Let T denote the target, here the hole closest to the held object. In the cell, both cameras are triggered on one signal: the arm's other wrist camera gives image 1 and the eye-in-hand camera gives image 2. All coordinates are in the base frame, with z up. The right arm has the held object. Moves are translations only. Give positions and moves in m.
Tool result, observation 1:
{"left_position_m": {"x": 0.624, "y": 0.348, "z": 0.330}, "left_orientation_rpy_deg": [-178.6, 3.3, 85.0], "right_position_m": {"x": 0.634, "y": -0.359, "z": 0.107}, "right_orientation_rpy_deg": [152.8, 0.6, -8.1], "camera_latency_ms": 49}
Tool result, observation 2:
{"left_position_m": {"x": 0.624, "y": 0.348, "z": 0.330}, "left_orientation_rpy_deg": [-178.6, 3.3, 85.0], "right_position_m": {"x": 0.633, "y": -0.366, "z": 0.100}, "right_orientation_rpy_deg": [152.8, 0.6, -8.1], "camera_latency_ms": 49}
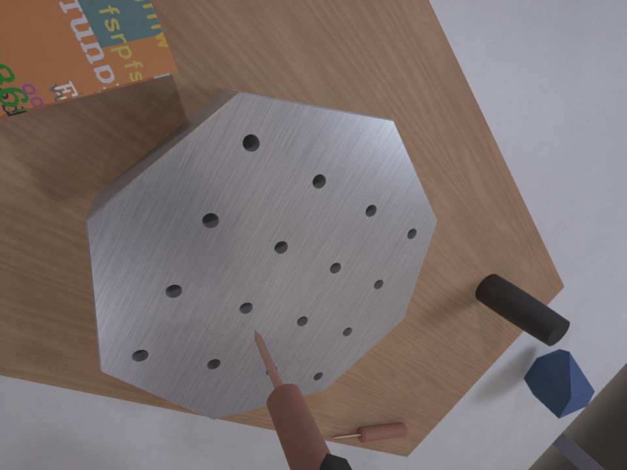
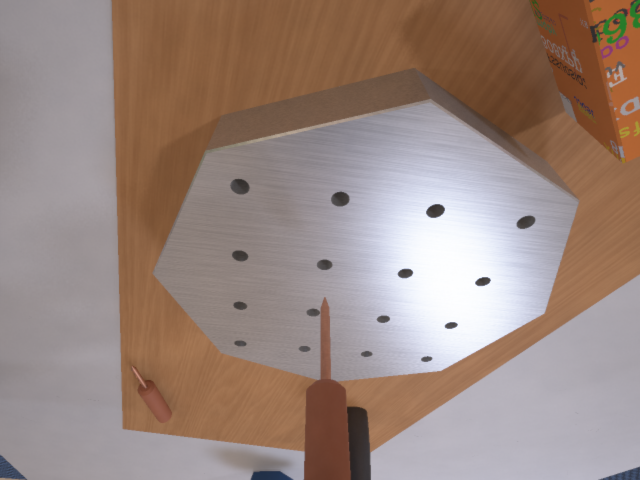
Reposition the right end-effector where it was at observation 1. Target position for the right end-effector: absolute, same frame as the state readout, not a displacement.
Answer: {"x": 0.634, "y": -0.359, "z": 0.107}
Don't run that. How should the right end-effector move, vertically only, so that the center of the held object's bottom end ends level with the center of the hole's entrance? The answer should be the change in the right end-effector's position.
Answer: {"x": 0.000, "y": 0.000, "z": -0.015}
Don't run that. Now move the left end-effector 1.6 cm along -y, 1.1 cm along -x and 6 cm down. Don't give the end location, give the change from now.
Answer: {"x": -0.011, "y": -0.016, "z": -0.060}
